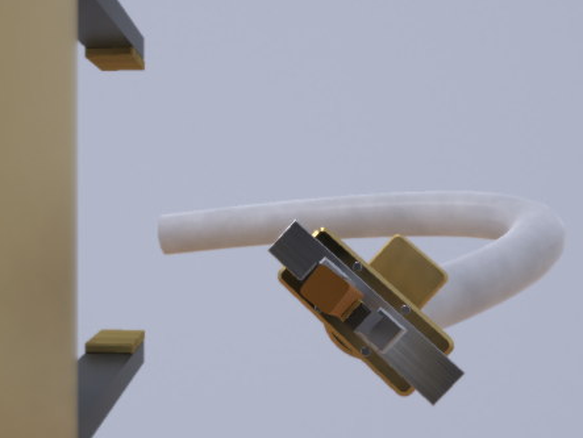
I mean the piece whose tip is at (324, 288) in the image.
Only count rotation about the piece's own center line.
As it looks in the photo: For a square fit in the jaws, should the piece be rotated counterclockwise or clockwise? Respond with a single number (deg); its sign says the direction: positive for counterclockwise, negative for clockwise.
-5.0
